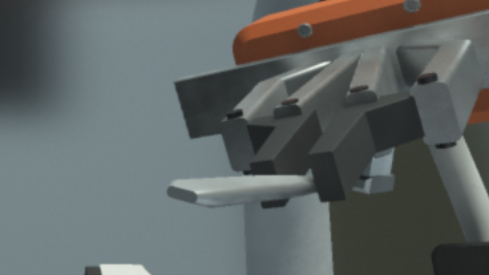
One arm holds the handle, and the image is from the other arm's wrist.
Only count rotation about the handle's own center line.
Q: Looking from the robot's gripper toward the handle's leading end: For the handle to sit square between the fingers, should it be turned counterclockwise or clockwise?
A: clockwise
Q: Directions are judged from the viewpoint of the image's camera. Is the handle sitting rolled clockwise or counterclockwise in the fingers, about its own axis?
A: clockwise
